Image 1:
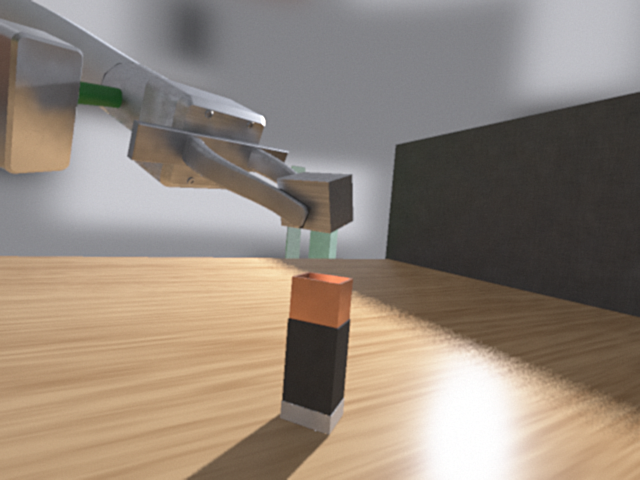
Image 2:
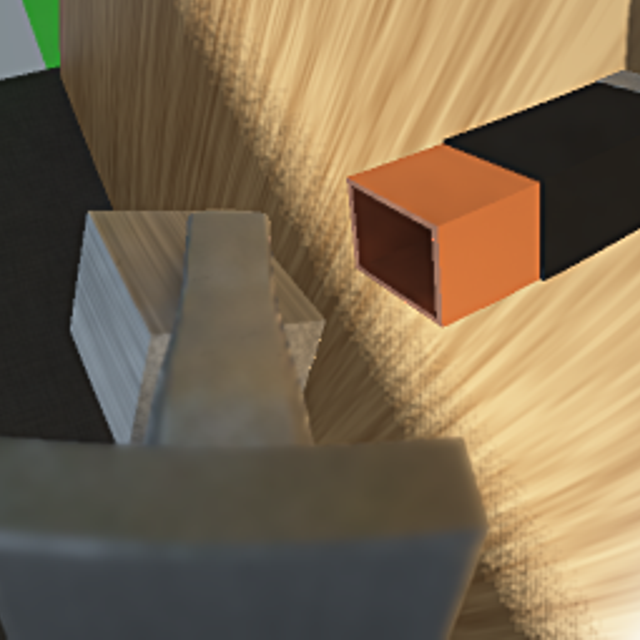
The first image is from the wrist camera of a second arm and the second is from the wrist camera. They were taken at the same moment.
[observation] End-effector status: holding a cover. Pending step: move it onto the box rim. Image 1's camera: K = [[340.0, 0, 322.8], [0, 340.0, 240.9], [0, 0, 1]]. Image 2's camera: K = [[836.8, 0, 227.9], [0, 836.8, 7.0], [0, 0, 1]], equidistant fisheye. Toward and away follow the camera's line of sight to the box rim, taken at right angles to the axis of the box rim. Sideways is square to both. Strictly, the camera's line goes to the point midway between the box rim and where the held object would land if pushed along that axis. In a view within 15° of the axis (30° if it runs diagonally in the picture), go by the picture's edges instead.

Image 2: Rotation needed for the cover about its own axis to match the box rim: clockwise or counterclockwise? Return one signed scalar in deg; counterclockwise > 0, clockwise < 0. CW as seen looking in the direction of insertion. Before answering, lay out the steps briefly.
Across its leading end, its midline runs from x=245, y=377 to x=277, y=260
Matched to the box rim, that would run from x=251, y=384 to x=271, y=254
So it's rolled about 10° clockwise
Answer: +10

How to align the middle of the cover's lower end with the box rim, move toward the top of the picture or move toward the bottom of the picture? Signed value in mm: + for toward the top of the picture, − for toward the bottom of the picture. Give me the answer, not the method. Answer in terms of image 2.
+3.5

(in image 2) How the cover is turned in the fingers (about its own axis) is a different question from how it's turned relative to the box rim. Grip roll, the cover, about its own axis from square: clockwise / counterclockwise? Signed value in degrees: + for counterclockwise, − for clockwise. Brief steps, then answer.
Across its leading end, its midline runs from x=245, y=377 to x=277, y=260
Square in the fingers, that would run from x=245, y=377 to x=277, y=260
So it's rolled about 0°
Answer: 0

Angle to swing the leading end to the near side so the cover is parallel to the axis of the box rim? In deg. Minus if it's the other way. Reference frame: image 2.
+10

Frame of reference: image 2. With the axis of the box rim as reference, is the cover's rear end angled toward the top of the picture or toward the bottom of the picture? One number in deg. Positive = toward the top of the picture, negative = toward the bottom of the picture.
+14

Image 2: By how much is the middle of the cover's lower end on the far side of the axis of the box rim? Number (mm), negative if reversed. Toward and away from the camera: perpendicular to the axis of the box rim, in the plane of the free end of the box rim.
-4.9

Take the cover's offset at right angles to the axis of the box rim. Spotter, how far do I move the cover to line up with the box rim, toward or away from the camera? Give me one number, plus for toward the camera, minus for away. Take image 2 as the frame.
-4.9 mm
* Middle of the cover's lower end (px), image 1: x=317, y=223
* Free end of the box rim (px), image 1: x=323, y=277
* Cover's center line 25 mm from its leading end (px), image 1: x=314, y=179
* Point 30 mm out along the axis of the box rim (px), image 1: x=327, y=224
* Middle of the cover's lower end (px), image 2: x=261, y=321
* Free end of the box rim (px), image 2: x=392, y=249
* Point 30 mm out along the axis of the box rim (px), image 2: x=244, y=305
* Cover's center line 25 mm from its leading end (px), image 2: x=113, y=331
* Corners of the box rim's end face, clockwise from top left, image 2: x=346, y=177, x=437, y=226, x=442, y=327, x=355, y=268
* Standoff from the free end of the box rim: 29.8 mm
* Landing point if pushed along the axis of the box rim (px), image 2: x=411, y=262
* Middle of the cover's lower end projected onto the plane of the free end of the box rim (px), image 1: x=313, y=275
